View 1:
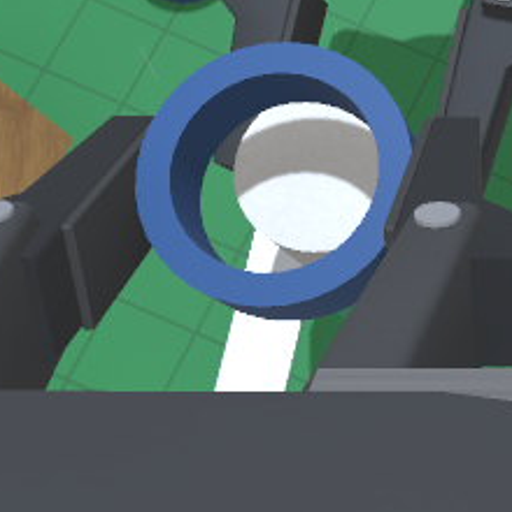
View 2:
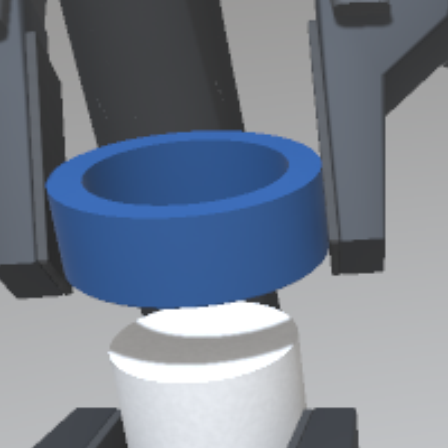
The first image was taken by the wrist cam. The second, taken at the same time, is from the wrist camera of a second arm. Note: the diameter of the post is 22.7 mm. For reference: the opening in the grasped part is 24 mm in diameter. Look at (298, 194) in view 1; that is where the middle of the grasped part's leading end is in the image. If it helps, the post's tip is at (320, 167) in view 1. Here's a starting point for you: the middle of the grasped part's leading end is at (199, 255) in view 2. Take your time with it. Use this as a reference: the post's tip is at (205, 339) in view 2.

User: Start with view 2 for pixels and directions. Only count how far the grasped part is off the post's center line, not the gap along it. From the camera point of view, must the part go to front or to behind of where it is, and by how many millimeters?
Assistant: To front, 5.8 mm
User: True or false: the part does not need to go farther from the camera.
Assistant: True
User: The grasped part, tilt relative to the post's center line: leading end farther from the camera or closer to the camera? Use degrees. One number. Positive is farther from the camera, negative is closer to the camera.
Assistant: 0
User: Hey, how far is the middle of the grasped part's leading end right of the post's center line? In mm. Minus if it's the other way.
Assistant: +0.9
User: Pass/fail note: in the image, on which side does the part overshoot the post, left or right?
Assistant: Right
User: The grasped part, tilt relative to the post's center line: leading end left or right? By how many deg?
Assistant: 0°
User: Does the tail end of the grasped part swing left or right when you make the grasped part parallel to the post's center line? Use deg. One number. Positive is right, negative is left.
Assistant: 0
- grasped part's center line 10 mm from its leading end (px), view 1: (276, 172)
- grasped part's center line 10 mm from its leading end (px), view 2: (187, 177)
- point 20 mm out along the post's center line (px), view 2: (180, 182)
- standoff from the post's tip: 8.7 mm
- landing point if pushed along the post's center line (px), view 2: (209, 318)
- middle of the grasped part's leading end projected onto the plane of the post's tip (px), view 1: (314, 210)
